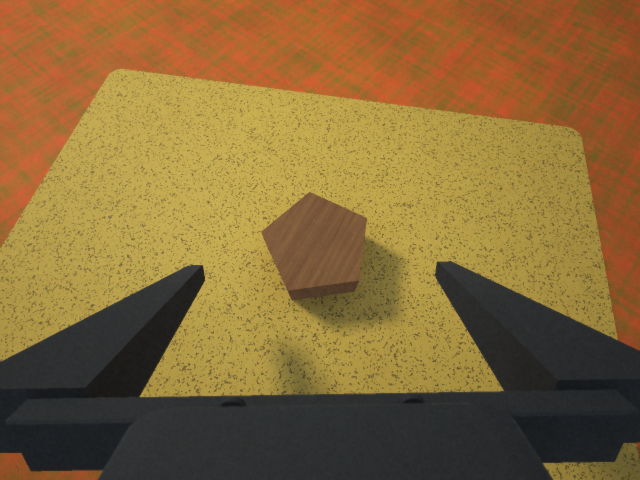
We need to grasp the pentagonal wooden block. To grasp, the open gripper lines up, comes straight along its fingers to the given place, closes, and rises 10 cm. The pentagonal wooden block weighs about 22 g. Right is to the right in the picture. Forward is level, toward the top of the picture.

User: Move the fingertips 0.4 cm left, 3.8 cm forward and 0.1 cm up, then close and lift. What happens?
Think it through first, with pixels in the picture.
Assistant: Open fingertips: (206, 192) and (415, 189)
Their height above the table: 3.5 cm
Way in: clear.
Between the pads: nothing. They close 1.8 cm to the side of it.
Answer: The fingers miss it, and close on air.

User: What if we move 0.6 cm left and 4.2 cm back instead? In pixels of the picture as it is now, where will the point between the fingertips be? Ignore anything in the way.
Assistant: (304, 378)

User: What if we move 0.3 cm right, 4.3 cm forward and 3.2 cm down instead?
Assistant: (325, 215)
